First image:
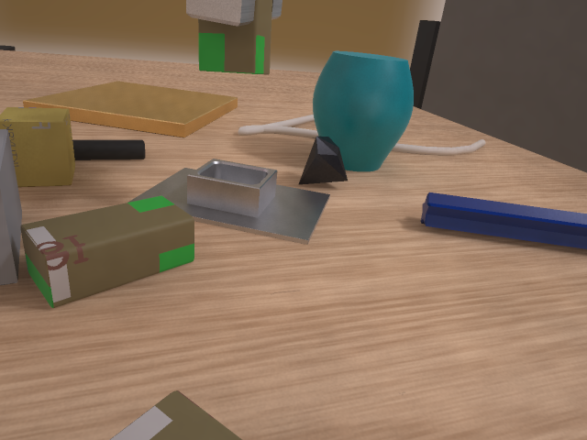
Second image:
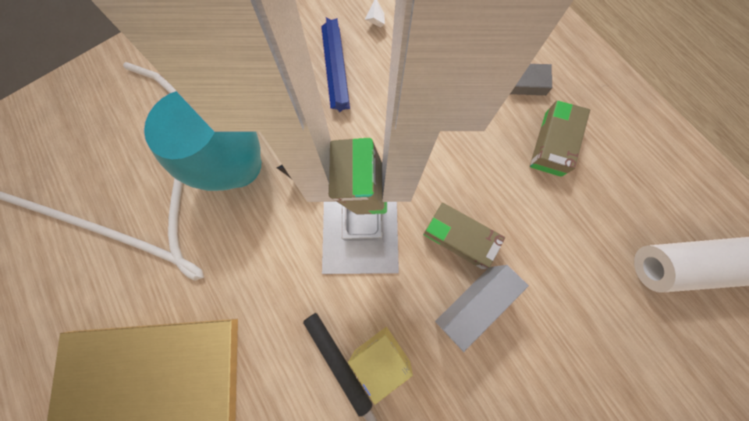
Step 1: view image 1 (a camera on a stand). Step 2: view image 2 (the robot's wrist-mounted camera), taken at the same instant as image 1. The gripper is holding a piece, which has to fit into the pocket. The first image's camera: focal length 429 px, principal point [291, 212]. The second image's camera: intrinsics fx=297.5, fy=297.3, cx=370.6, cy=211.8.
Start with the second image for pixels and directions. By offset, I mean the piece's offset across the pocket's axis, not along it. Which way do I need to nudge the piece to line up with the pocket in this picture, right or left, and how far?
Left, 10.1 mm

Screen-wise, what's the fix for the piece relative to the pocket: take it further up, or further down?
Take it further down on the screen.

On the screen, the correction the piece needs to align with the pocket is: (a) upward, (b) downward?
(b) downward

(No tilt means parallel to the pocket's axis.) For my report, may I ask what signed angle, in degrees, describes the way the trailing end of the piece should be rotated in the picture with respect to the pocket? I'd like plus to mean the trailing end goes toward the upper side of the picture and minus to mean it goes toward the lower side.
+4°

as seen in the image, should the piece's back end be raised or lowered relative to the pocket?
it should be raised.

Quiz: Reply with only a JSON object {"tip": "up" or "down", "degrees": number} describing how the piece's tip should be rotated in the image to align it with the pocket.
{"tip": "down", "degrees": 4}

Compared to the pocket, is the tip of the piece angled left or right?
Right.

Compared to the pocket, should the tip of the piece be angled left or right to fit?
Left.
